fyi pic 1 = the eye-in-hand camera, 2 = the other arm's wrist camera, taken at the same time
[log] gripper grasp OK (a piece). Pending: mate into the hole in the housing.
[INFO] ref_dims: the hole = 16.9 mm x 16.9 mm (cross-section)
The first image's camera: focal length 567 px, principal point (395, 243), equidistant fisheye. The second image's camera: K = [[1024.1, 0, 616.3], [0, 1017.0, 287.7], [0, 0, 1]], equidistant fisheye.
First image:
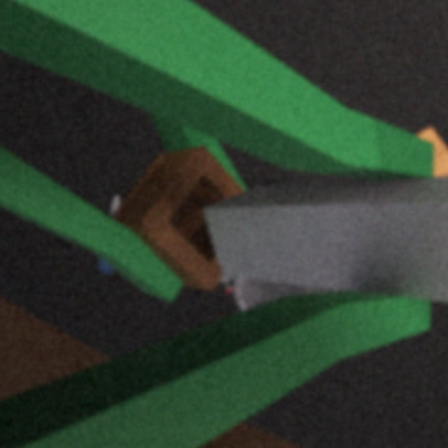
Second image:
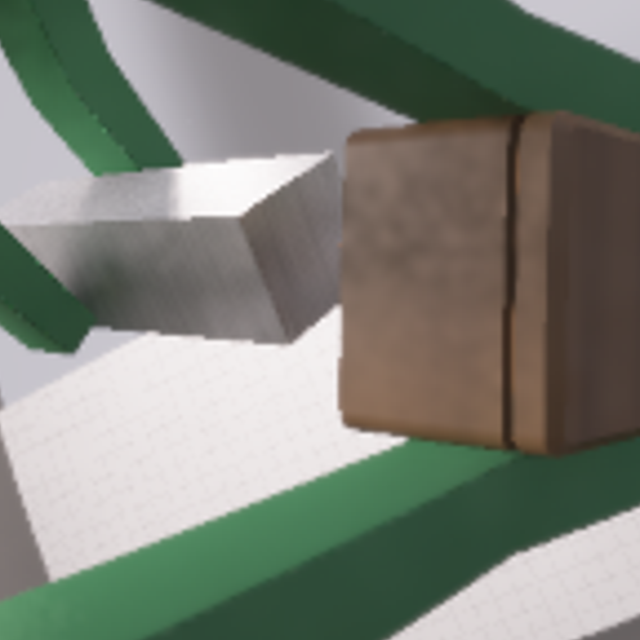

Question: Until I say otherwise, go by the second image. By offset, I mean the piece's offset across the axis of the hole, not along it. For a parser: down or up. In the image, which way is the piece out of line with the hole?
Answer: up
